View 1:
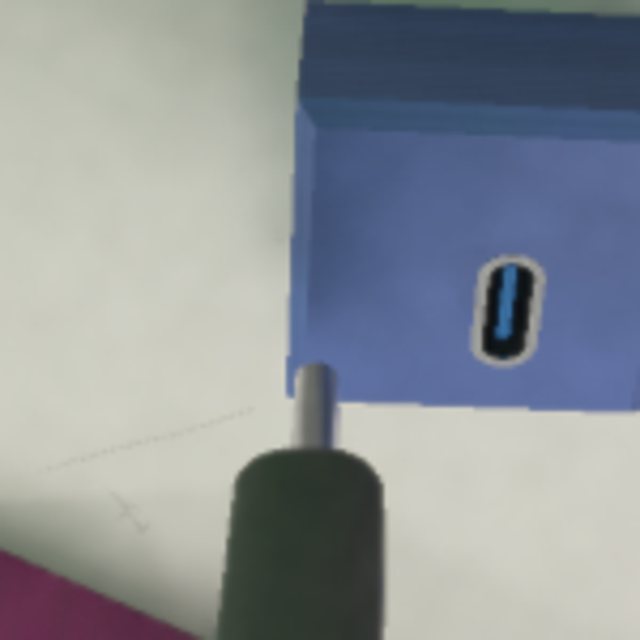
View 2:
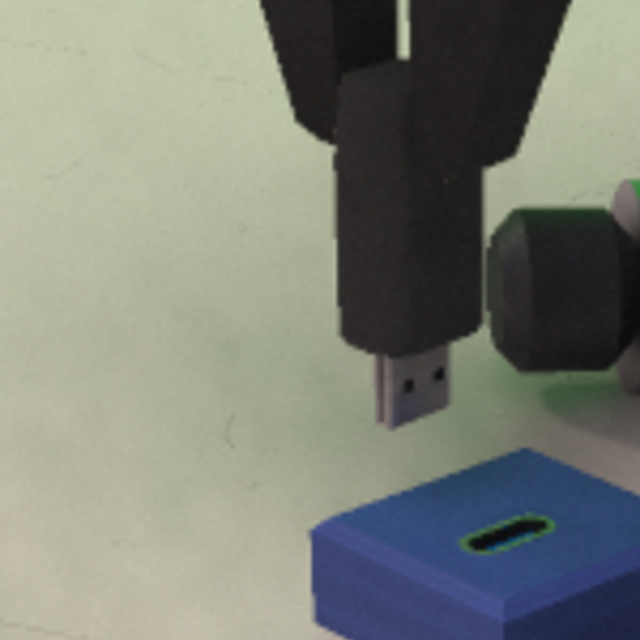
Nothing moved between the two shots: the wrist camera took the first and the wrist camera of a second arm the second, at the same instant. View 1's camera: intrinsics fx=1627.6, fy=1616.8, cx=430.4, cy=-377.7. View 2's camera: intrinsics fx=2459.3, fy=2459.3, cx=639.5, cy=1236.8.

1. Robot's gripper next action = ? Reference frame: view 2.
Turn the held USB plug 4 degrees clockwise, as seen from its tail end. Shift the held USB plug 8 mm to the right and 8 mm toward the viewer. Then guide it straight in.
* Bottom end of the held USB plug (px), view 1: [319, 407]
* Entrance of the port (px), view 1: [507, 311]
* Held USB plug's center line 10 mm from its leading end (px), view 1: [307, 572]
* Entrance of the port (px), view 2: [507, 534]
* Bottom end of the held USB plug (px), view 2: [413, 414]
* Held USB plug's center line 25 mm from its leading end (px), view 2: [409, 105]
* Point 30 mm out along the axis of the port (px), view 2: [513, 168]
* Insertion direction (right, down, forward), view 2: [-0.05, 0.77, 0.64]
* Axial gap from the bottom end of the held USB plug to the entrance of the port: 7 mm
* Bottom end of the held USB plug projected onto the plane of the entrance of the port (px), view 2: [414, 494]
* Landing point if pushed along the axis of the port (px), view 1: [325, 307]
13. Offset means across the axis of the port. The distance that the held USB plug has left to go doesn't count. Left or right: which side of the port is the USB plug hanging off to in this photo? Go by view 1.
left
